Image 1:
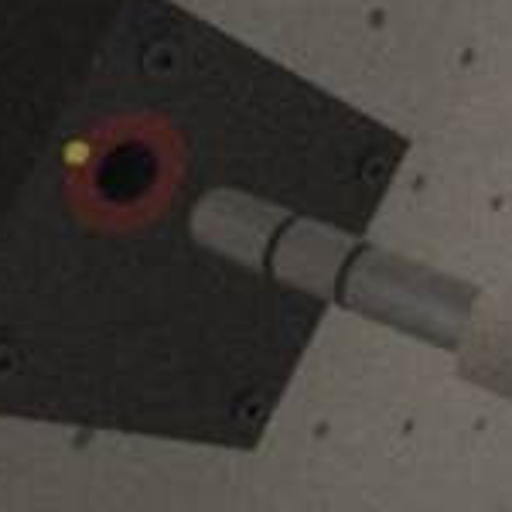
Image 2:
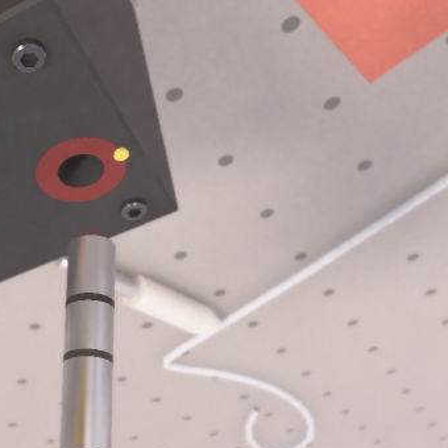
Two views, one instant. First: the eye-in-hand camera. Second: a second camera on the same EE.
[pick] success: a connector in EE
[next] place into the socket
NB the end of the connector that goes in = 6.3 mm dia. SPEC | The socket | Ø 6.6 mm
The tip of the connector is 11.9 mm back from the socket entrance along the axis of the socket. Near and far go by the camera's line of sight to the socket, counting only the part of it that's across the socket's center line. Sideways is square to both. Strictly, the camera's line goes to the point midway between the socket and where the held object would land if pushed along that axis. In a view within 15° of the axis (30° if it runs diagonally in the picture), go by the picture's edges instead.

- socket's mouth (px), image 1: (127, 172)
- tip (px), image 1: (206, 213)
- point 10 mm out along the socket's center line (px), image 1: (193, 207)
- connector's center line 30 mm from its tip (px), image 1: (486, 327)
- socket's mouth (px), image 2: (81, 171)
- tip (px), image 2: (92, 240)
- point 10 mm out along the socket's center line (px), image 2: (90, 228)
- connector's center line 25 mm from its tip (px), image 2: (86, 421)
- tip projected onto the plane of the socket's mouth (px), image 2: (81, 171)
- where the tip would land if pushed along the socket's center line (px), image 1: (128, 171)
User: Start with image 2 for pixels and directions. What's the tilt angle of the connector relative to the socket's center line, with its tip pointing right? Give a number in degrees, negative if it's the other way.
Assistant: +10
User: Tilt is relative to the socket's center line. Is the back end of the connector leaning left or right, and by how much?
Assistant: Left, 10°
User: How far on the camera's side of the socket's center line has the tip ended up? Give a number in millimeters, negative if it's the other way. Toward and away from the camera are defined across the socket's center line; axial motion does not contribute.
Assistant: 0
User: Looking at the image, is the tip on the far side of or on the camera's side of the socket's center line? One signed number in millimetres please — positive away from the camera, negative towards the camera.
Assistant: 0
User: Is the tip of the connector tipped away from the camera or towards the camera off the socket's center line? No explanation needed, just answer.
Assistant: towards
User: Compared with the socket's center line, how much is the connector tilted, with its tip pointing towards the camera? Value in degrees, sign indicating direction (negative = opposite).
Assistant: +8
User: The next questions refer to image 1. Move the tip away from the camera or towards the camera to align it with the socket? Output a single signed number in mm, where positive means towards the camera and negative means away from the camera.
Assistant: 0
